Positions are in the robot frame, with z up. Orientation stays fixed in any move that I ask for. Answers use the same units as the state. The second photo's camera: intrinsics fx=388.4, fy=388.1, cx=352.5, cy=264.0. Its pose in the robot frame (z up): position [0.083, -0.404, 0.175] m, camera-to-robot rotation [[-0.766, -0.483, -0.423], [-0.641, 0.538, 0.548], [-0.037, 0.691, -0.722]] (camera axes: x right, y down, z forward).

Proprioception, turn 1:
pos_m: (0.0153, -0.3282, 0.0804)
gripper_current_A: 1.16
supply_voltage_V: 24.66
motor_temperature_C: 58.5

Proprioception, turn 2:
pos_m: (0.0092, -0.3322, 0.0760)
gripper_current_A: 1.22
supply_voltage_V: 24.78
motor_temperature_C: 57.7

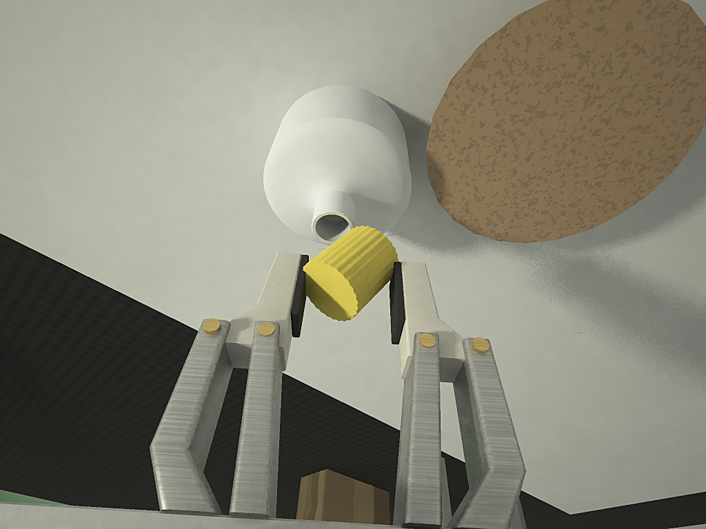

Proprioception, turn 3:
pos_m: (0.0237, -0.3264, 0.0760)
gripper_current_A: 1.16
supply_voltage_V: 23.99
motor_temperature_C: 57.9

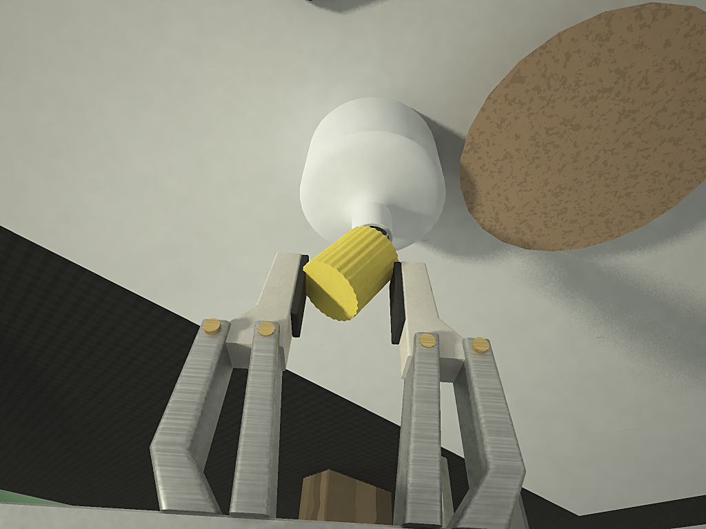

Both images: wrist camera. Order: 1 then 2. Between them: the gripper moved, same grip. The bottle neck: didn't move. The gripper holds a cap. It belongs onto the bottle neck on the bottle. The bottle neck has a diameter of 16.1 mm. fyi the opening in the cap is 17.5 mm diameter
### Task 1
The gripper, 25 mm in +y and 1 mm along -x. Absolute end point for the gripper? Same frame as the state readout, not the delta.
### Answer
(0.0227, -0.3014, 0.0760)

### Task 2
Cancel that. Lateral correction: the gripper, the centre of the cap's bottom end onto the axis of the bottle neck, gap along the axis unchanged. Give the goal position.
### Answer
(0.0235, -0.3266, 0.0760)

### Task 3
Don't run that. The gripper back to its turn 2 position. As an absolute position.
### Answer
(0.0092, -0.3322, 0.0760)
